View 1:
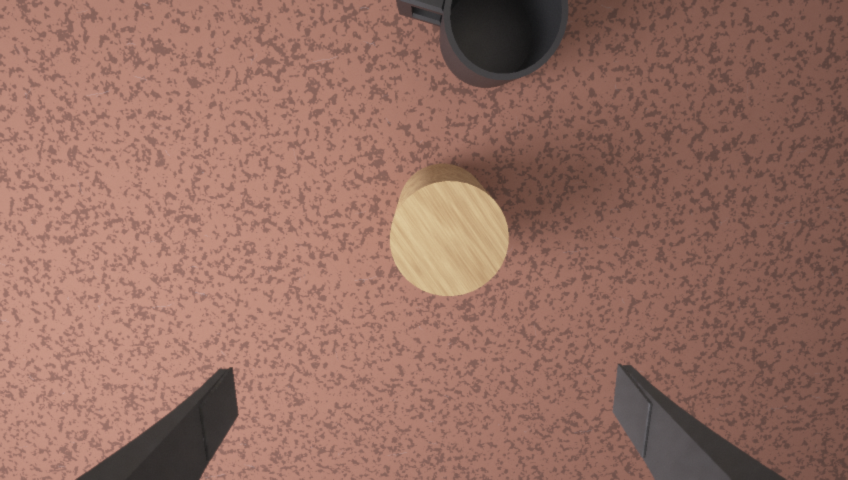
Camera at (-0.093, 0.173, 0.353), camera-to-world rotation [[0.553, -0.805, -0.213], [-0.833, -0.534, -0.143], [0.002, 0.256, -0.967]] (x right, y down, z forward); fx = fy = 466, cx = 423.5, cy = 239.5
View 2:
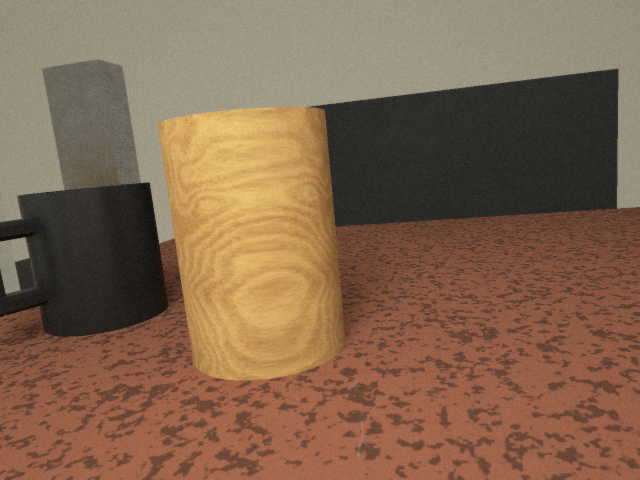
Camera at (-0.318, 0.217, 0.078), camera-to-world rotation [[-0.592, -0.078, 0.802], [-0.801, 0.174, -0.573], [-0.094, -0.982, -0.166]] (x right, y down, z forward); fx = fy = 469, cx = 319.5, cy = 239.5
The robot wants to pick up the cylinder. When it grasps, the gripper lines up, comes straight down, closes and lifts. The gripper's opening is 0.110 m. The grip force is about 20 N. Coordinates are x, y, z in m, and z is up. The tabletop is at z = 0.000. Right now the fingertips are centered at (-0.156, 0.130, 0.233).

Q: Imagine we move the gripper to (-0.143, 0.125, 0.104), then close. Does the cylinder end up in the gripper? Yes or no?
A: No

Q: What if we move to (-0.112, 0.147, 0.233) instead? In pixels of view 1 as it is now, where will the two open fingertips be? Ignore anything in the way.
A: (255, 233) and (671, 230)

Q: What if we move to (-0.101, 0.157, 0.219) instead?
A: (261, 175) and (644, 172)

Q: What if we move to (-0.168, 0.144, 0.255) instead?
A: (126, 448) and (574, 444)

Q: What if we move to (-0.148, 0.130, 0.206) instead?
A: (278, 328) and (600, 325)

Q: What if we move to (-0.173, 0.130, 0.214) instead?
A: (234, 396) and (560, 393)

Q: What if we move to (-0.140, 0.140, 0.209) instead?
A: (259, 297) and (594, 294)
